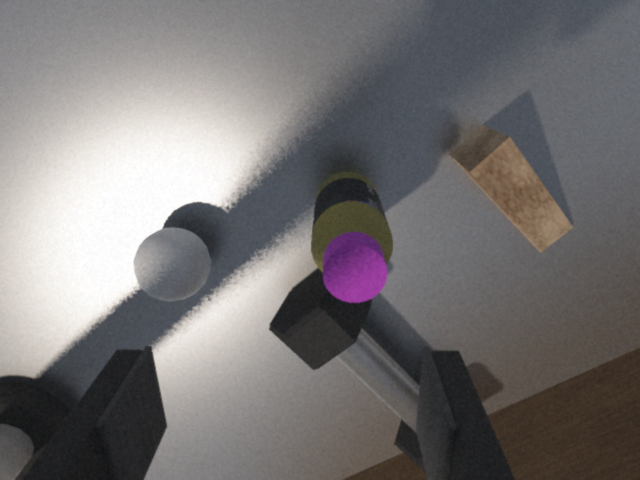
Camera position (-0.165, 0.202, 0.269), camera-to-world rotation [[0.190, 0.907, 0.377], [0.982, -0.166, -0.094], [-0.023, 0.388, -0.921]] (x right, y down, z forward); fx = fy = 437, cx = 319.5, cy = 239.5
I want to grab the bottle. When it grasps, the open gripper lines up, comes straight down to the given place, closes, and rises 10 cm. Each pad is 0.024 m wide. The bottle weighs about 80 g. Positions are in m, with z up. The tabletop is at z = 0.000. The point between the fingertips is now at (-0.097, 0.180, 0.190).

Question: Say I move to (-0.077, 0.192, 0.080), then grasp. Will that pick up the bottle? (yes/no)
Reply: yes

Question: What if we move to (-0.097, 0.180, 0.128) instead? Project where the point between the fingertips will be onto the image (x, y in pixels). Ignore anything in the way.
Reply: (303, 268)

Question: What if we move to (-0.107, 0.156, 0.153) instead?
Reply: (217, 290)

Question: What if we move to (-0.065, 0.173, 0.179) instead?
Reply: (293, 454)

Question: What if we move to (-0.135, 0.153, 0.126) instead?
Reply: (204, 181)

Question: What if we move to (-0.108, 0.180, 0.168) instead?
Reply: (287, 301)

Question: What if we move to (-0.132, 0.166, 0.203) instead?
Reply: (164, 298)

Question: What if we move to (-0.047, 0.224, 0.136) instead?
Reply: (444, 376)

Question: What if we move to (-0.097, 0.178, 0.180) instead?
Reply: (287, 360)
